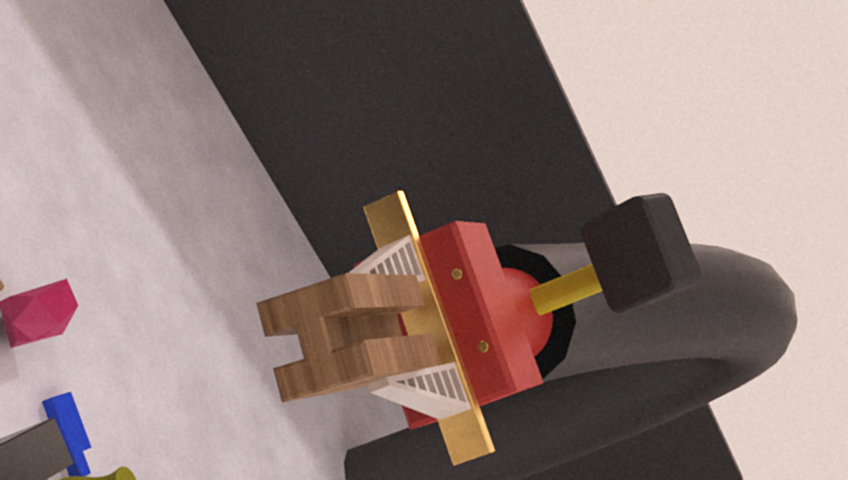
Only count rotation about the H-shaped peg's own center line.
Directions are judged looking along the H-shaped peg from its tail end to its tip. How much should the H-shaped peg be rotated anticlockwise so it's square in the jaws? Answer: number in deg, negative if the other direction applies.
-4

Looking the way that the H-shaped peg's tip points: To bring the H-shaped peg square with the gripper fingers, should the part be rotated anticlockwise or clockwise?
Clockwise

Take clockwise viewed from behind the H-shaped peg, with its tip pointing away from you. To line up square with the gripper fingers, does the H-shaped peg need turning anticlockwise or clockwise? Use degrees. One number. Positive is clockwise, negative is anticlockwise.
4

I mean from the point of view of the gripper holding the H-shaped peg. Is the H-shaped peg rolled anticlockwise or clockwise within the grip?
Anticlockwise
